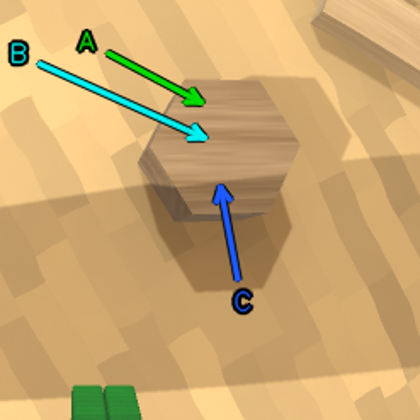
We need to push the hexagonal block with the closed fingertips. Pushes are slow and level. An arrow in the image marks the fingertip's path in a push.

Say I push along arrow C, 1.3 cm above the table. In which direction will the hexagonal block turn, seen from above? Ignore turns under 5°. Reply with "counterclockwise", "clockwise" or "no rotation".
no rotation
